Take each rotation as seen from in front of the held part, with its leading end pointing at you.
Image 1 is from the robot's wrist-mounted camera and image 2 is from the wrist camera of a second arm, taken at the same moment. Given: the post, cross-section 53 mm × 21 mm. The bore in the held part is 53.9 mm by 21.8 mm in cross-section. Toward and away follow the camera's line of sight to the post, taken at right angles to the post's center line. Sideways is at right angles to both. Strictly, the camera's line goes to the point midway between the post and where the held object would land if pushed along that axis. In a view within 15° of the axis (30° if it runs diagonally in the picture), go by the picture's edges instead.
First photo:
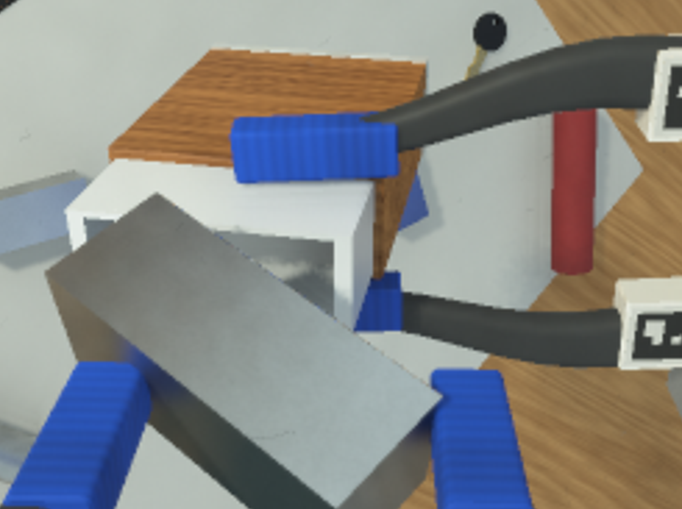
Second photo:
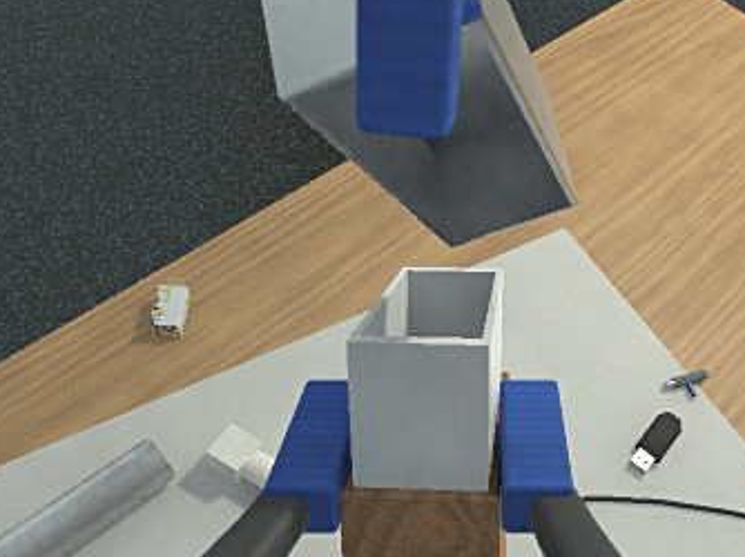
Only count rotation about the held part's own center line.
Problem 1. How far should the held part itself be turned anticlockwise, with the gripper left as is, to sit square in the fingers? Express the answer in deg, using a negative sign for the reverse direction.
-2

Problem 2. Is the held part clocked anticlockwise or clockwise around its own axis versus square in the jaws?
Anticlockwise

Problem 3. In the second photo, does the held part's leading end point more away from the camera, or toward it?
Toward
